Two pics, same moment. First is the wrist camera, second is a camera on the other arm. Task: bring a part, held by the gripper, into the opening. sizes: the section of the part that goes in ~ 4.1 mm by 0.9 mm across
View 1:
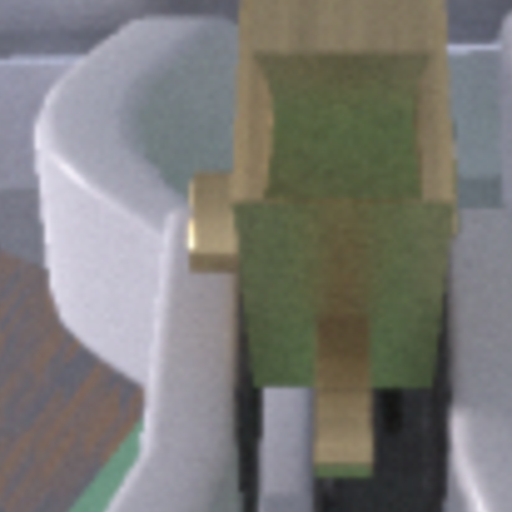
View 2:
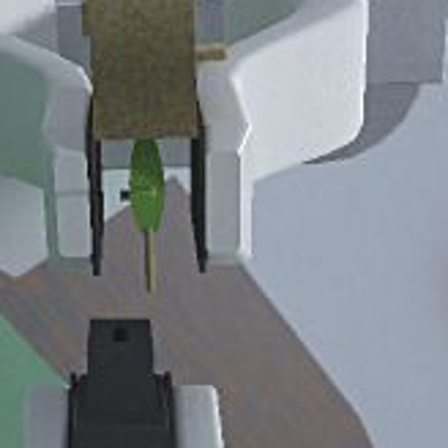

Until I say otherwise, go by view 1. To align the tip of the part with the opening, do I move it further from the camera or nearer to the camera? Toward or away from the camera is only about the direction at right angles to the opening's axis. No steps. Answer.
further

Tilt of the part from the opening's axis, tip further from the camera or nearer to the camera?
further

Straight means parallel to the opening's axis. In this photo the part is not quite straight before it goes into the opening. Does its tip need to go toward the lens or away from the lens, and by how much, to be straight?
Toward the lens, 5.9°

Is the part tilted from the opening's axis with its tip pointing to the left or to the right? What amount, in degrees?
left, 1.3 deg

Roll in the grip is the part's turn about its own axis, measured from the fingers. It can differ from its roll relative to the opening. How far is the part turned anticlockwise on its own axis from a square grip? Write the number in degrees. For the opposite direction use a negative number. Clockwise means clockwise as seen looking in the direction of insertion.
0.0
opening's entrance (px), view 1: (391, 402)
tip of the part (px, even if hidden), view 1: (343, 383)
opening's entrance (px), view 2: (120, 334)
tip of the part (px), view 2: (150, 288)
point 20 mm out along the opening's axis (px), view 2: (117, 146)
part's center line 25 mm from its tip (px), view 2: (142, 49)
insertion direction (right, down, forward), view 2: [0.02, 0.99, 0.14]
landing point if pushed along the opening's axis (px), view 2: (150, 331)
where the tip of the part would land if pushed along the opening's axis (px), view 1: (344, 415)
